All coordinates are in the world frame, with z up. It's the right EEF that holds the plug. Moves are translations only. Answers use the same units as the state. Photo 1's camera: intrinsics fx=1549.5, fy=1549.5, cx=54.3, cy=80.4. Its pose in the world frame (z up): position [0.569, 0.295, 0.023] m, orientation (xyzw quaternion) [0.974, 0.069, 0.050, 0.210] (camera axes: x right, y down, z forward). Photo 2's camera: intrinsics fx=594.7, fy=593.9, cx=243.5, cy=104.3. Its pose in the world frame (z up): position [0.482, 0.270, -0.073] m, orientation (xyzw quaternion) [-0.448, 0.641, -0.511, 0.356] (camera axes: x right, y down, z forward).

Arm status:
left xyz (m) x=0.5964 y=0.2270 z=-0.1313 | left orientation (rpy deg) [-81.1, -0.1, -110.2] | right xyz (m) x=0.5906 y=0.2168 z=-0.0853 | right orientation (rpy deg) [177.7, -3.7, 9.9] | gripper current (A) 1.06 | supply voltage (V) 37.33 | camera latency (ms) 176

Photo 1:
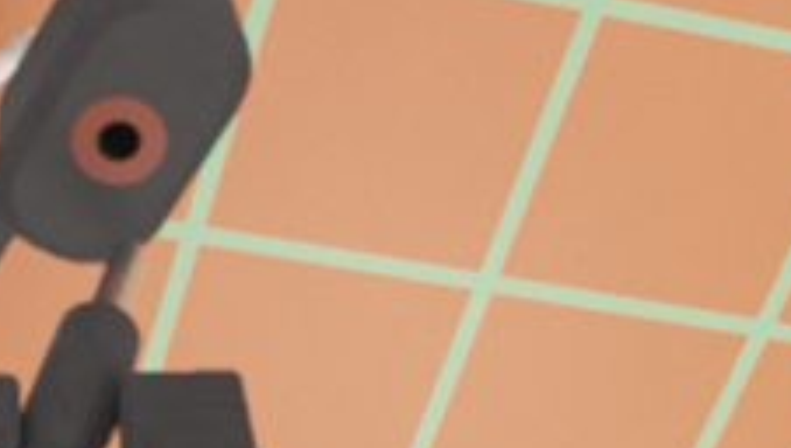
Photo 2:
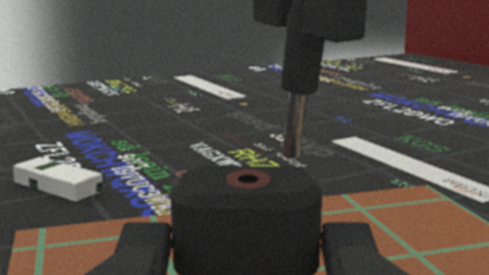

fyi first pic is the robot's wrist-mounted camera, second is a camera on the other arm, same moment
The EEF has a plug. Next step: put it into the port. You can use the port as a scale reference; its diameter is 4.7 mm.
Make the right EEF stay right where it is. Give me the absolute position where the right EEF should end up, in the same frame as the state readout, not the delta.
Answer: x=0.5906 y=0.2168 z=-0.0853
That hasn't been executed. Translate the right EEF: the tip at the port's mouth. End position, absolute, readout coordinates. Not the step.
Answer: x=0.5878 y=0.2282 z=-0.0885
